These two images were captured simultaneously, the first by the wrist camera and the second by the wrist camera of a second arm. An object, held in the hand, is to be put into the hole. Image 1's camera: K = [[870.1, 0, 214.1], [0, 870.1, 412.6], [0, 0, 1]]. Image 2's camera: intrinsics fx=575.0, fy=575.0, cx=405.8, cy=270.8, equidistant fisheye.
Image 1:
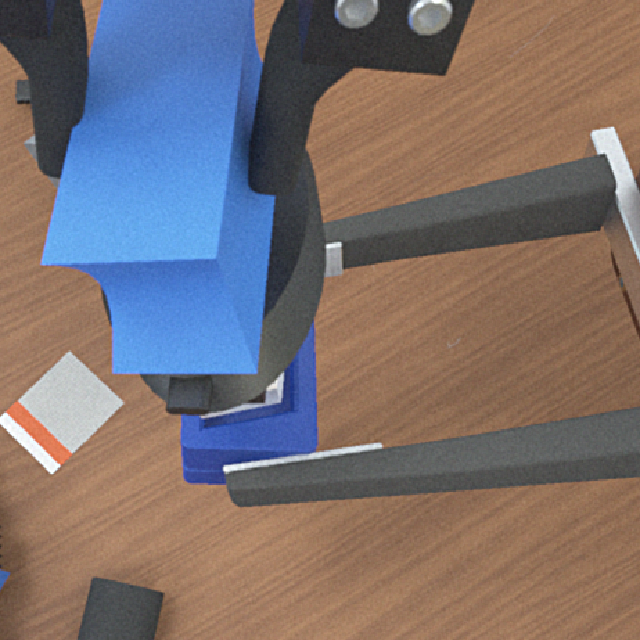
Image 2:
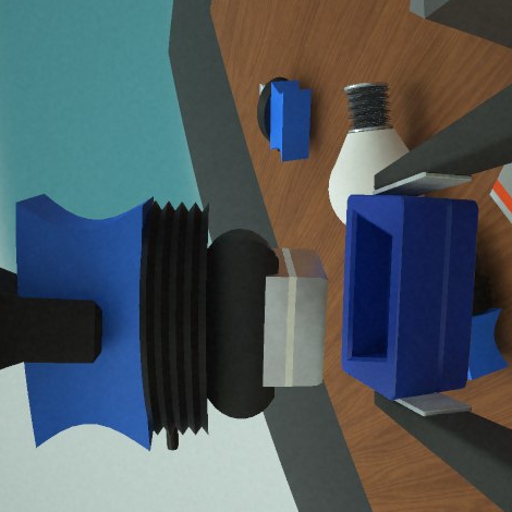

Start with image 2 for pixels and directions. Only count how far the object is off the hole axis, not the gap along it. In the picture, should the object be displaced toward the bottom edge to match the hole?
No
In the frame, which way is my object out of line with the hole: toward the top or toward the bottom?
bottom
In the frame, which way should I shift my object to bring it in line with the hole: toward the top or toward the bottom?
top
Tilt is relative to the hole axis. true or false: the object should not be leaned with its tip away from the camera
false
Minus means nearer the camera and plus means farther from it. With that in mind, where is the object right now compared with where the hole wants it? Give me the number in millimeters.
+2 mm
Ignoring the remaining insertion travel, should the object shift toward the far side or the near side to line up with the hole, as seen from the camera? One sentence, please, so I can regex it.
It should shift toward the near side.
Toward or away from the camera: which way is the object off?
Away from the camera
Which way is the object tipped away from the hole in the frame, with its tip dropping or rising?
dropping
